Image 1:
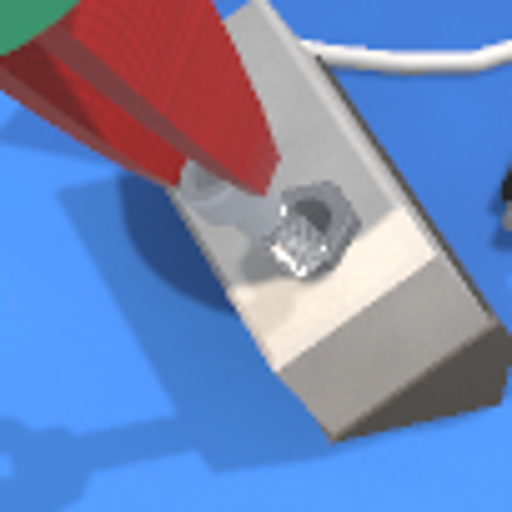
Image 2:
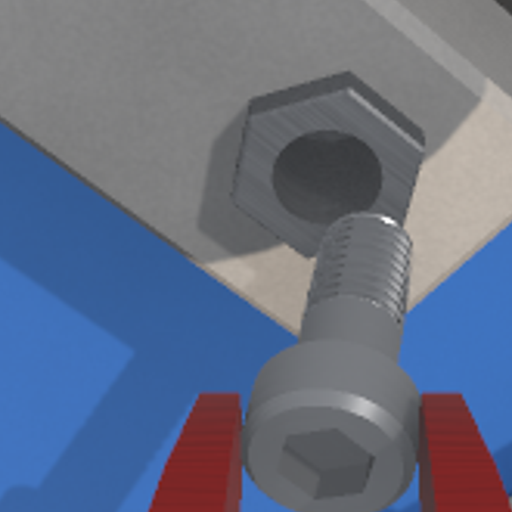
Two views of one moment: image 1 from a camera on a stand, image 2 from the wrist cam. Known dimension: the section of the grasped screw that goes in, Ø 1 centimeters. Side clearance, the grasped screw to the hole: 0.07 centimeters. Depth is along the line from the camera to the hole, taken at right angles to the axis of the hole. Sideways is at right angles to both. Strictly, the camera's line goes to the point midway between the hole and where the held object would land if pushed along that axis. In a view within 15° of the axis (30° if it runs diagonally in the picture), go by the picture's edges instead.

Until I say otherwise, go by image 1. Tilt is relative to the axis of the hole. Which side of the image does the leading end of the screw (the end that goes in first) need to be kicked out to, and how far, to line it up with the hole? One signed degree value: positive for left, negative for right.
5°
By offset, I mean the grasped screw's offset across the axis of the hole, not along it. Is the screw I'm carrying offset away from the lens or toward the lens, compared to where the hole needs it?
It's offset toward the lens.
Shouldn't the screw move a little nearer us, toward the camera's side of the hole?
No
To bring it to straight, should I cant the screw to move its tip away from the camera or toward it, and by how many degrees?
Tip away from the camera, 6°
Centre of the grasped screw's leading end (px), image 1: (306, 254)
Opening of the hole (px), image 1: (304, 223)
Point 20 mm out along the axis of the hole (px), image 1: (259, 171)
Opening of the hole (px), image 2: (327, 178)
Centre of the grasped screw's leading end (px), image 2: (367, 248)
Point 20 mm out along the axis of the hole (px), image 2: (326, 292)
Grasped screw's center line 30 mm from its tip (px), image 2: (329, 443)
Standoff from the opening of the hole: 1.8 mm
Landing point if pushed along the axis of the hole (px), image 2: (367, 239)
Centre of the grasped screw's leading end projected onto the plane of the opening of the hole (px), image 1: (310, 259)
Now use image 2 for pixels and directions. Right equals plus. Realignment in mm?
-4.1 mm
